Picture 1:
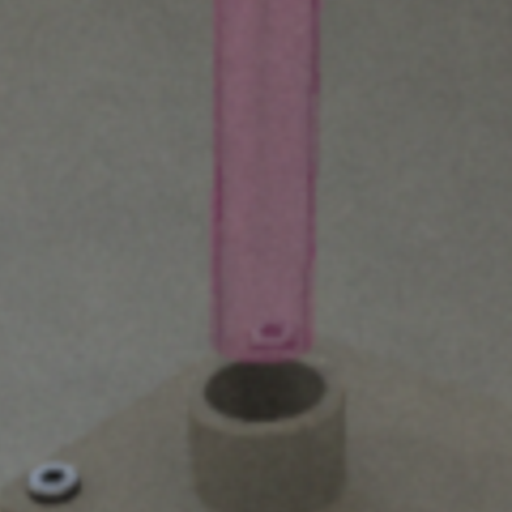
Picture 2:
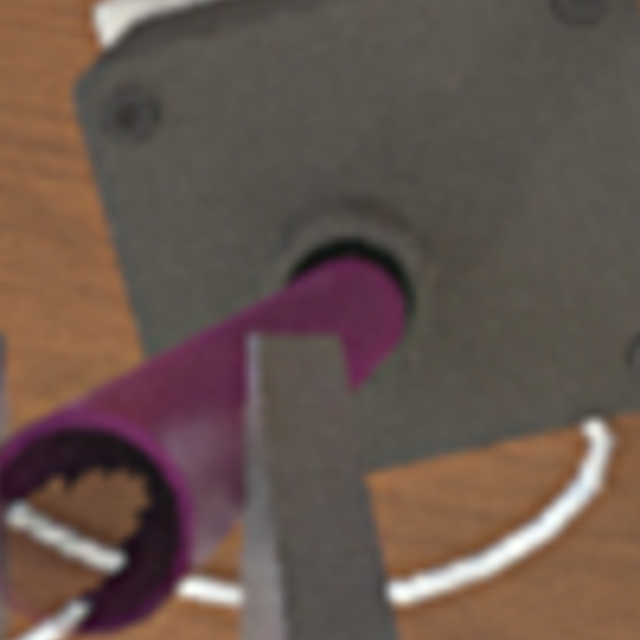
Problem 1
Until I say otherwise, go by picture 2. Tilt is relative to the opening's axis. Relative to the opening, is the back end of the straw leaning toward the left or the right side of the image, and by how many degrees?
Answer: Toward the left side, 6 degrees
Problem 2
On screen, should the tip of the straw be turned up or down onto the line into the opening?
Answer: up
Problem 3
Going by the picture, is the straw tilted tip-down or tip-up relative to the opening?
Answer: tip-down
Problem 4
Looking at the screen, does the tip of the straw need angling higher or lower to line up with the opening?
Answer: Higher
